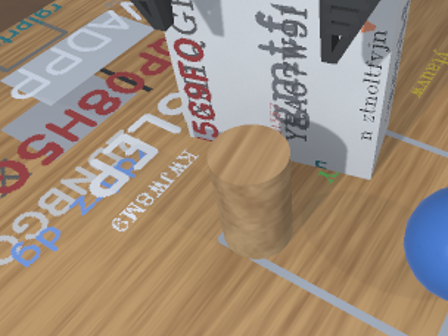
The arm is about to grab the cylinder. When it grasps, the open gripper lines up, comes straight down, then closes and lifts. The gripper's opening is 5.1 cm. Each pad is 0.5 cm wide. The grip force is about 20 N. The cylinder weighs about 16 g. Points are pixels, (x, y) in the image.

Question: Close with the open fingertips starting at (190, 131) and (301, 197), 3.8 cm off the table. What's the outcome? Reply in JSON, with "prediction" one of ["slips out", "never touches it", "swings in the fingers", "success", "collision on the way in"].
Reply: {"prediction": "success"}
